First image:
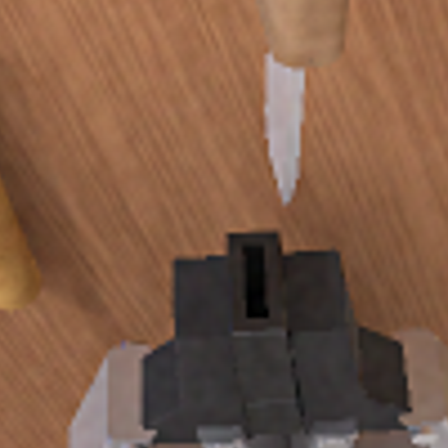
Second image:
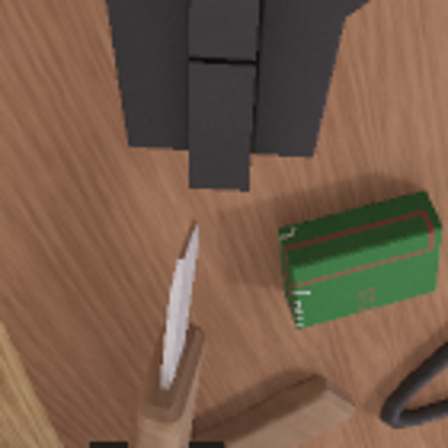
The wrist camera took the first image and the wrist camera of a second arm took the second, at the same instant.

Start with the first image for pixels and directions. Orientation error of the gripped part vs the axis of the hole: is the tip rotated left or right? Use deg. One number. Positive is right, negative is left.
-5

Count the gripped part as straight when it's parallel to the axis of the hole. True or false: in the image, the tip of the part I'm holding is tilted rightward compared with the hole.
False

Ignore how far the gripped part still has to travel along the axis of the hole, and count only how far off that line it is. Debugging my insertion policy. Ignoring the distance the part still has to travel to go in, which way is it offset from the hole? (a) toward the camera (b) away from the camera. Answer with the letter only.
b

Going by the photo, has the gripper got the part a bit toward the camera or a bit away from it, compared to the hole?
A bit away from the camera, 2.0 mm.

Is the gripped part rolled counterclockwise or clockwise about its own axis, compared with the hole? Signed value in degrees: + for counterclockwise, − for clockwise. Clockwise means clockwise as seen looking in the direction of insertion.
+10

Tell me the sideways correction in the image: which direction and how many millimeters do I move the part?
Left, 5.5 mm

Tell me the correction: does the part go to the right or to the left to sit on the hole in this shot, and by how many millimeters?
To the left, 5.5 millimeters
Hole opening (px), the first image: (255, 280)
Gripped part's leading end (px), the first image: (279, 177)
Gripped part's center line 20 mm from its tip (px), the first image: (284, 88)
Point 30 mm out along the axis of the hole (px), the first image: (237, 166)
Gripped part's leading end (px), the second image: (188, 239)
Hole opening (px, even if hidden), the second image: (222, 146)
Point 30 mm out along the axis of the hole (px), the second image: (219, 277)
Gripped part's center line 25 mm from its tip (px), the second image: (176, 328)
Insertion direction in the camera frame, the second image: [0.13, -0.75, -0.65]
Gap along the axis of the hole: 23.6 mm
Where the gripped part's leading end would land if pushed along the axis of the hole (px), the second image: (187, 133)
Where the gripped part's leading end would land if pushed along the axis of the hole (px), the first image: (290, 265)
